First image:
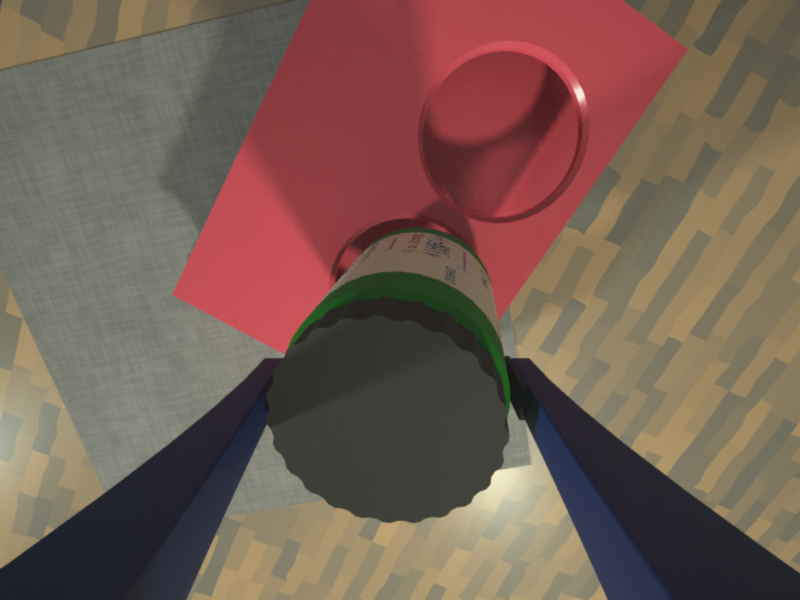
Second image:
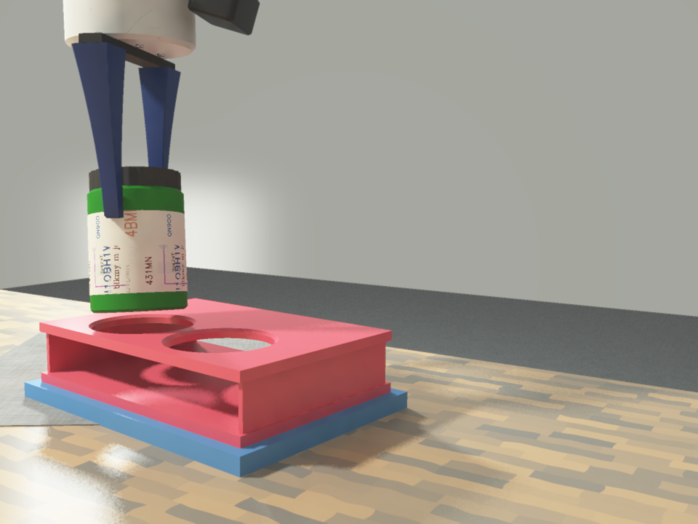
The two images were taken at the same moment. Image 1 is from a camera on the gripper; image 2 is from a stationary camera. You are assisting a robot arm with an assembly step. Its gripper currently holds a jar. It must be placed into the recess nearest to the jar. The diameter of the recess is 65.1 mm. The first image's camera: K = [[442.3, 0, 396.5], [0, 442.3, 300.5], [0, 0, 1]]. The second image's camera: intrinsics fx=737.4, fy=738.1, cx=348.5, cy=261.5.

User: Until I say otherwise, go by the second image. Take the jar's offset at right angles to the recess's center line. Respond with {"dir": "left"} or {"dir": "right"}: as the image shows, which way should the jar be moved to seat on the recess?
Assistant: {"dir": "right"}

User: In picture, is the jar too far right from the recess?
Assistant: No

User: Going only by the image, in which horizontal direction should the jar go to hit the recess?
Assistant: Rightward

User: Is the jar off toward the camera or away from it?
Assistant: toward

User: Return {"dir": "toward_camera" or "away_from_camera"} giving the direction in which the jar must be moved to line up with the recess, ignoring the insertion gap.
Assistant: {"dir": "away_from_camera"}

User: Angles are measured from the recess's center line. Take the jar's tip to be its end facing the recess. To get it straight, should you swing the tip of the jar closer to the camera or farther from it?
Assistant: farther

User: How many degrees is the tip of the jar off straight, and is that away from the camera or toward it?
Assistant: 9°, toward the camera

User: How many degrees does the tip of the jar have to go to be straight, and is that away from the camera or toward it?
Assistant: 9°, away from the camera
